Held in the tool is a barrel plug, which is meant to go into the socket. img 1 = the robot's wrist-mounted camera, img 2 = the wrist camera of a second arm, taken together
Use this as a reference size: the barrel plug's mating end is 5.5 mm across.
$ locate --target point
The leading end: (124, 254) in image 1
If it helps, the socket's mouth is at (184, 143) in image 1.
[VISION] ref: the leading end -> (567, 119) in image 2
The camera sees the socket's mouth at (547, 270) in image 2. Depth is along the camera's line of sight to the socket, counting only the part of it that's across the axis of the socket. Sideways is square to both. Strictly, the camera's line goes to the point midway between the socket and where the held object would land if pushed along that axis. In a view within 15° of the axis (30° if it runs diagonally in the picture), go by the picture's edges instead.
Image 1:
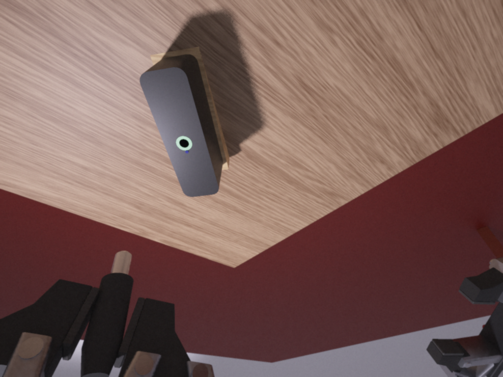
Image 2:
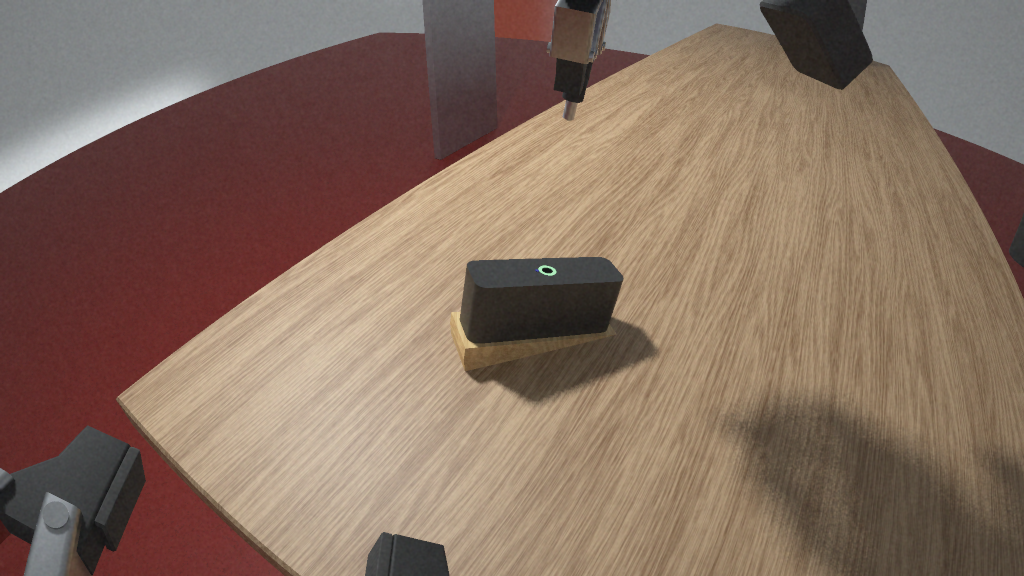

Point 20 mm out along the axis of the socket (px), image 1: (176, 160)
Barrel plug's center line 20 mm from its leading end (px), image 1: (111, 307)
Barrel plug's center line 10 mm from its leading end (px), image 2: (572, 100)
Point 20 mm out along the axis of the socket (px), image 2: (554, 236)
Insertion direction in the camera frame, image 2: [-0.15, 0.82, 0.56]
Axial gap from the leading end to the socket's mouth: 79 mm
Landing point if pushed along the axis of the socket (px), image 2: (537, 263)
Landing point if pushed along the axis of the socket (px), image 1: (174, 149)
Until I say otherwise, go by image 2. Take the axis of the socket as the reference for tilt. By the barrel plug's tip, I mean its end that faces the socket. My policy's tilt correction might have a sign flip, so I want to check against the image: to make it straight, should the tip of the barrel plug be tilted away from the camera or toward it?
The tip should be tilted toward the camera.
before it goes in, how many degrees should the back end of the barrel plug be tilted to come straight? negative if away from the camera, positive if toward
-11°
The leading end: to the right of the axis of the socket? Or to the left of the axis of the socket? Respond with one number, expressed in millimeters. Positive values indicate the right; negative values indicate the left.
-6
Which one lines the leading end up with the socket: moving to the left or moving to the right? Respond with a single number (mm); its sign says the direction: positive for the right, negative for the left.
+6
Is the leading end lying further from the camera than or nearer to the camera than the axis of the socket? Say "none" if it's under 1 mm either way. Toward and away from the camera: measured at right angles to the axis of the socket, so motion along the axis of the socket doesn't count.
Further
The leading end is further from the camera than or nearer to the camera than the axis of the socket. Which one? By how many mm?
5 mm further
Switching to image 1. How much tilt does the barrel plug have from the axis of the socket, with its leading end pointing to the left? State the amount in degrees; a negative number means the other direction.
+10
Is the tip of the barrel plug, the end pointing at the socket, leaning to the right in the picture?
No
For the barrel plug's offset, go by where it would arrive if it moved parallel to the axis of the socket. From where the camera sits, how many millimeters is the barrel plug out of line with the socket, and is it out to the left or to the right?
4 mm, to the left
